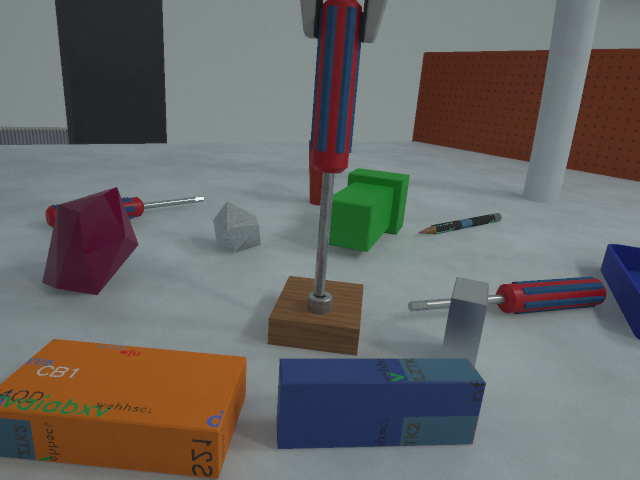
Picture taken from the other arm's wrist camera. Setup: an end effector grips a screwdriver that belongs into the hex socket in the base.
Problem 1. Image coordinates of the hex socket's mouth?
[320, 295]
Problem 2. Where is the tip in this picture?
[318, 294]
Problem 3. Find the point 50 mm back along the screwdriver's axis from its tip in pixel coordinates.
[326, 200]
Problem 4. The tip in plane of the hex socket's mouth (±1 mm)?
Yes
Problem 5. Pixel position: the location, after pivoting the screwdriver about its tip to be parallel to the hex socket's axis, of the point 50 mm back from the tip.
[326, 202]
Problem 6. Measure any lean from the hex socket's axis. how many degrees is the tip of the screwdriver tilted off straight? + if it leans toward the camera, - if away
+5°
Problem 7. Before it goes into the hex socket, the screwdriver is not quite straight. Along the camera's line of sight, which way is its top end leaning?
Away from the camera
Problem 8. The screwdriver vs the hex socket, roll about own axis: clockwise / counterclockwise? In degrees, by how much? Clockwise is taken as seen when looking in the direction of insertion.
Can't tell exactly from this view: somewhere between 39 degrees clockwise and 3 degrees counterclockwise. I'd look again from closer, or from another side.
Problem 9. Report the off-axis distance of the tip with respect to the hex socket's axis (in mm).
0.7 mm
